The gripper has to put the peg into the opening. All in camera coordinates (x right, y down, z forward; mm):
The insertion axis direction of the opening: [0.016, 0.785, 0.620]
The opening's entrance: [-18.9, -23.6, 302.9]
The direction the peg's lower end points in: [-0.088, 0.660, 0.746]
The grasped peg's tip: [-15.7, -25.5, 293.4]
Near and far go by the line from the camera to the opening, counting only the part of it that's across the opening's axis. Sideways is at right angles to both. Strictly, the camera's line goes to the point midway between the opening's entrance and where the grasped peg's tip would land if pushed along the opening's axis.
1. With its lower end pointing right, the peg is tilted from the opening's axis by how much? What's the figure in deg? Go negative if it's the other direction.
-5

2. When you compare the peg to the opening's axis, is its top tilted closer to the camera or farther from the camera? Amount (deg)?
closer, 11°

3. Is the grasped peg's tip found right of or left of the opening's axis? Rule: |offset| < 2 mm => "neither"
right

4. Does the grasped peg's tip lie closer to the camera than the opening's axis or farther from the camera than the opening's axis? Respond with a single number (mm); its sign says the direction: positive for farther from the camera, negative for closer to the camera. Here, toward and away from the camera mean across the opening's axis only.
-7
